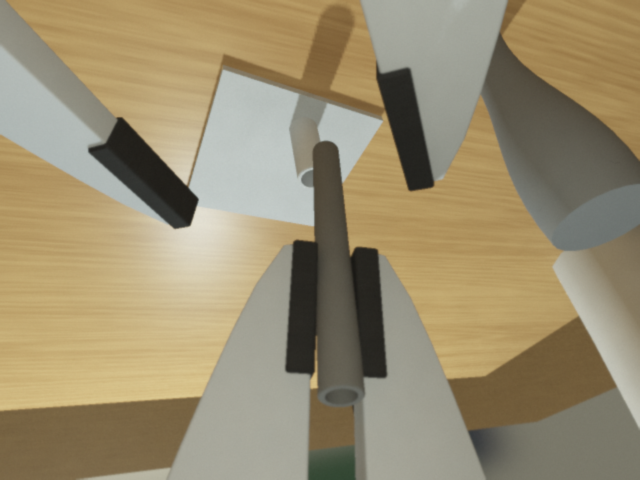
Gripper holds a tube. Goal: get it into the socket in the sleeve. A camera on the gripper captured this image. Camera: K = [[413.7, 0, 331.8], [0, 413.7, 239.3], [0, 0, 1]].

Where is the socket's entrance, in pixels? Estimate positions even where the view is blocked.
(313, 178)
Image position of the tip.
(325, 152)
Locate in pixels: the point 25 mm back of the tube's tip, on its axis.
(328, 195)
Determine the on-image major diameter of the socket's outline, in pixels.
25
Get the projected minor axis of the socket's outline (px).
18
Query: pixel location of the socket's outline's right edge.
(325, 176)
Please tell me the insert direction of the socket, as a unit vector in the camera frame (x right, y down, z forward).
[-0.17, -0.79, 0.59]
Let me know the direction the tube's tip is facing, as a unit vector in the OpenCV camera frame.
[-0.05, -0.68, 0.73]
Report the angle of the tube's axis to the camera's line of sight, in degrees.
31
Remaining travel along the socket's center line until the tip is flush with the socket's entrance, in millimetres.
2.2 mm
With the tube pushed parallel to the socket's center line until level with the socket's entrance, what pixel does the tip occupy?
(324, 148)
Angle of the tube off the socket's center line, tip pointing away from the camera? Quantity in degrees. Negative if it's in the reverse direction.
11
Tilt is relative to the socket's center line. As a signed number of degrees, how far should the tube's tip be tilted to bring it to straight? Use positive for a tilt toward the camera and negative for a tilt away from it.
+11°
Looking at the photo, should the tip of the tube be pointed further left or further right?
It should be pointed further left.
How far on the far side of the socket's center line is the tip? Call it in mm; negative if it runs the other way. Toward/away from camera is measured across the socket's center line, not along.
-13.5
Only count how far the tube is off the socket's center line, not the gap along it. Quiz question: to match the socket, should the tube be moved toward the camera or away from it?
Away from it
